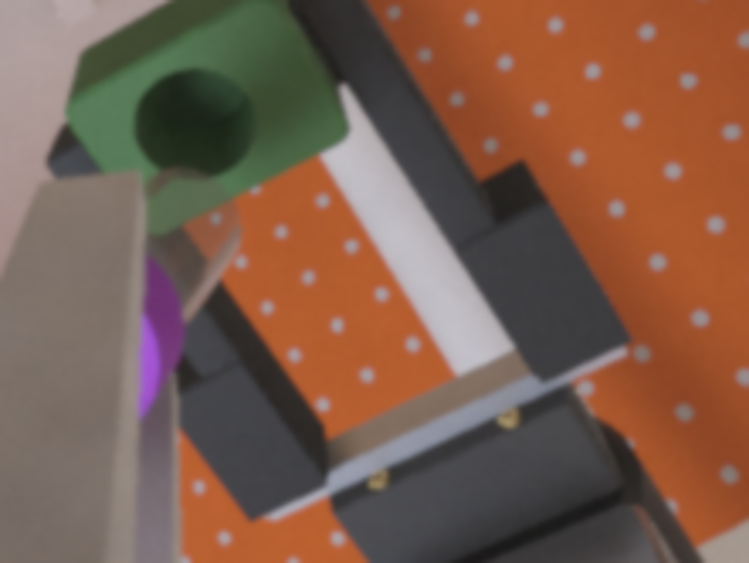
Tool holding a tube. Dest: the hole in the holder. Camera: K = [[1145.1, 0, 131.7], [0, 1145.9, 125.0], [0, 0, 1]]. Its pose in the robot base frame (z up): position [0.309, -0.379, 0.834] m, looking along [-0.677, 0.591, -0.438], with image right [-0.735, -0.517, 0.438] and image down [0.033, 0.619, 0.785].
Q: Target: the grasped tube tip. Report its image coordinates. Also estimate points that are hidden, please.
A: (185, 223)
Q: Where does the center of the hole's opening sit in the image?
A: (194, 125)
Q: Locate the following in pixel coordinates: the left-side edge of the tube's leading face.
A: (135, 218)
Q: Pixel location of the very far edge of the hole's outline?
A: (193, 180)
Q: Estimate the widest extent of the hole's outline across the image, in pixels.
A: 123 px
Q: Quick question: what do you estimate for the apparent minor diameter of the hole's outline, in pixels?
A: 111 px
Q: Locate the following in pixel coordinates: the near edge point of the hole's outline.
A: (195, 68)
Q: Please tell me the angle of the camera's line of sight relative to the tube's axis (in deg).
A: 22.4 degrees
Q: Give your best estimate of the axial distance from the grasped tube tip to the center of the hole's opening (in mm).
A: 27.5 mm
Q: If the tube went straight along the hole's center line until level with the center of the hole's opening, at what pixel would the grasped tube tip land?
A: (187, 157)
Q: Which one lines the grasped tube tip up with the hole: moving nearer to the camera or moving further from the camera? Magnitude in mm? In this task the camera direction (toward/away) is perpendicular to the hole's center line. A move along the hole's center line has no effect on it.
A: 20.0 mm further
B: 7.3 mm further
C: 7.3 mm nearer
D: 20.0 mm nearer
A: C
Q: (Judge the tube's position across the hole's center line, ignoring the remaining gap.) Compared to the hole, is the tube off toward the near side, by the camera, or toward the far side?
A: Toward the far side, 7.3 mm.
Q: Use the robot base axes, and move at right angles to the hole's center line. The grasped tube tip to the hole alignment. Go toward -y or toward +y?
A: -y
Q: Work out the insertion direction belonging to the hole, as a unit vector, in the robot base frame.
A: [-0.67, 0.25, -0.70]
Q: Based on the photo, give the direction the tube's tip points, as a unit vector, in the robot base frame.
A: [-0.86, 0.27, -0.44]
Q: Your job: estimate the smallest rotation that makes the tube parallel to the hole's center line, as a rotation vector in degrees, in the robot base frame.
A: [-5, -18, -2]
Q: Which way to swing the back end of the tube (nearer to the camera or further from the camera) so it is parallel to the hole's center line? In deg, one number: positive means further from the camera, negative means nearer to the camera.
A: 12.5
